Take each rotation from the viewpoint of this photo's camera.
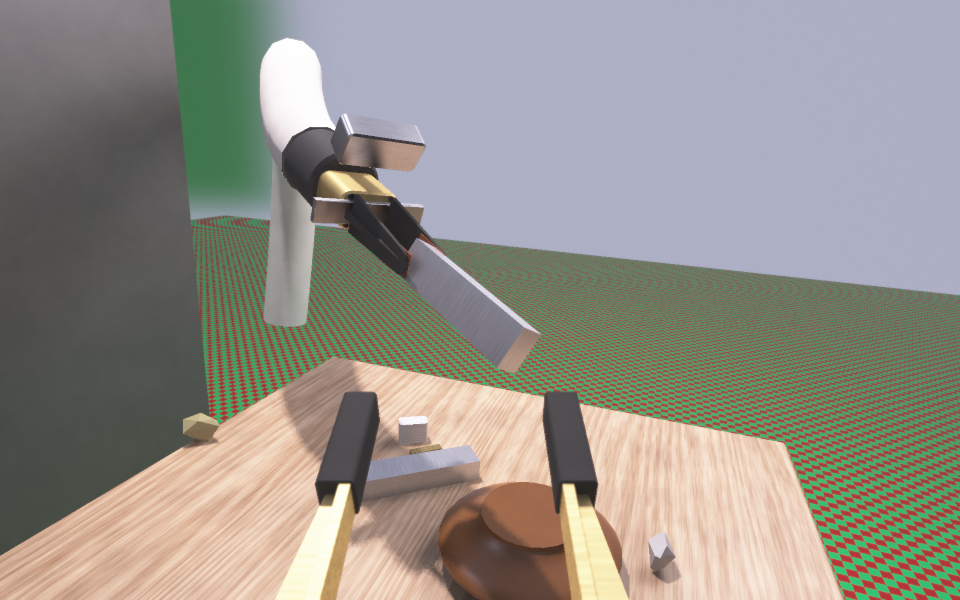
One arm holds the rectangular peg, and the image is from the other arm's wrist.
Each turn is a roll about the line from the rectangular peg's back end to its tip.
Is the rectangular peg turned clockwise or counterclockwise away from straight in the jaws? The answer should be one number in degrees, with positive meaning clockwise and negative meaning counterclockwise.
22.8
